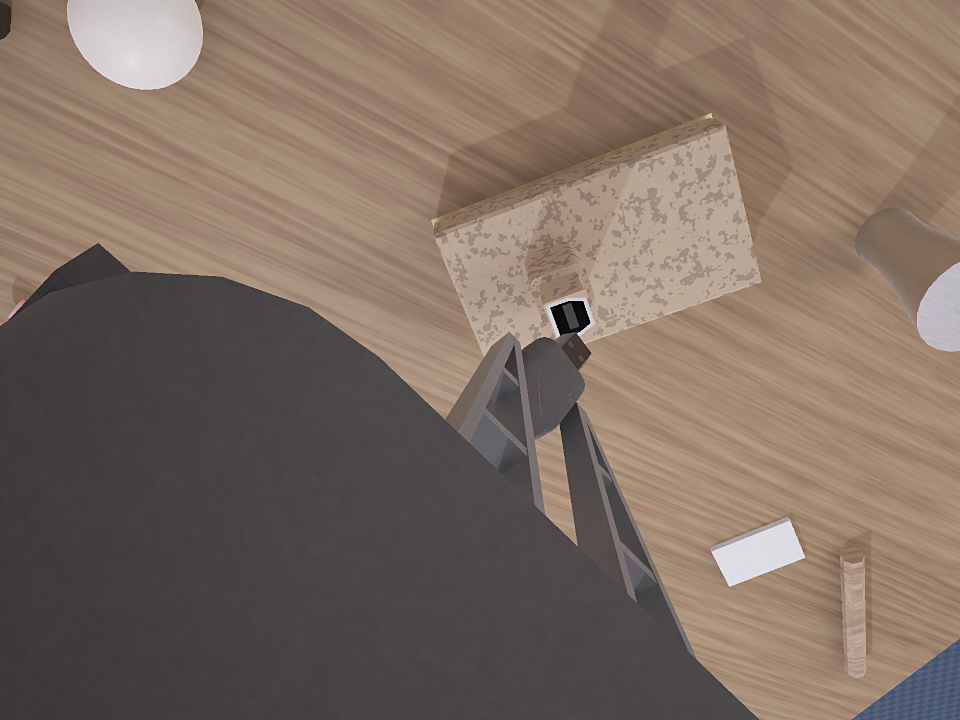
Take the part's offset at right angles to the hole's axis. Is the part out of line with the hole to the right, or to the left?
left
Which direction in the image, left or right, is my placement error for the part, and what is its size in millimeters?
Left, 2.3 mm
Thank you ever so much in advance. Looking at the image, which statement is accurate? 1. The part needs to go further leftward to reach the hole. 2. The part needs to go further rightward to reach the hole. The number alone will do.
2
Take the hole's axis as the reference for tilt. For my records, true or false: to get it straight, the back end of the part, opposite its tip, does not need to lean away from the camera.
False
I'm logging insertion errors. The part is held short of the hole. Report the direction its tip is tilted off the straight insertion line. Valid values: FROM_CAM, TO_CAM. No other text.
FROM_CAM
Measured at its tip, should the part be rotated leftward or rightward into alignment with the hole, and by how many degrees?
Leftward, 23°
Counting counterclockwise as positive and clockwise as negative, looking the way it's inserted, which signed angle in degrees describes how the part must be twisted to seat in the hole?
-21°
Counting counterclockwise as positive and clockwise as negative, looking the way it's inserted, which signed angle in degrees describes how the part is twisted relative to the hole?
21°
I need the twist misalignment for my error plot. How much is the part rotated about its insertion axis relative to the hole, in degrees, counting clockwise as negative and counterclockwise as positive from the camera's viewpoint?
21°
